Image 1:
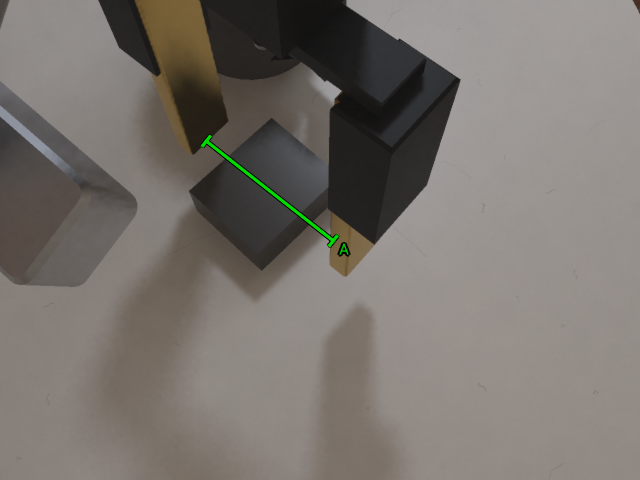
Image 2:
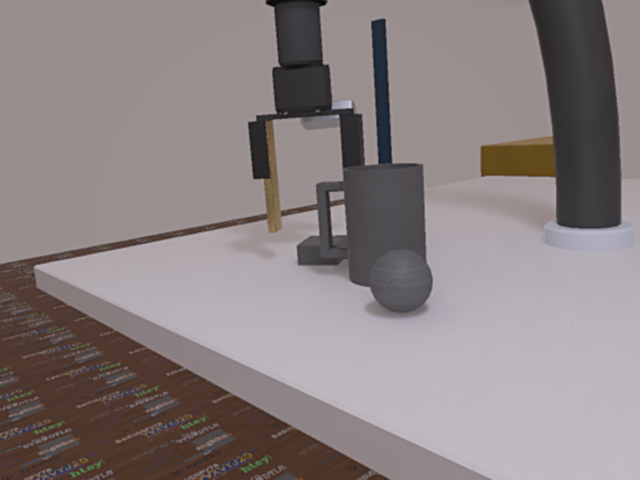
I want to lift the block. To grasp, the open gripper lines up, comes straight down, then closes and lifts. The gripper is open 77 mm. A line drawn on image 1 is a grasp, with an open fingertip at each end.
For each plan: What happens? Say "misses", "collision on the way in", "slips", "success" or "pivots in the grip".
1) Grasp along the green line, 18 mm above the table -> success
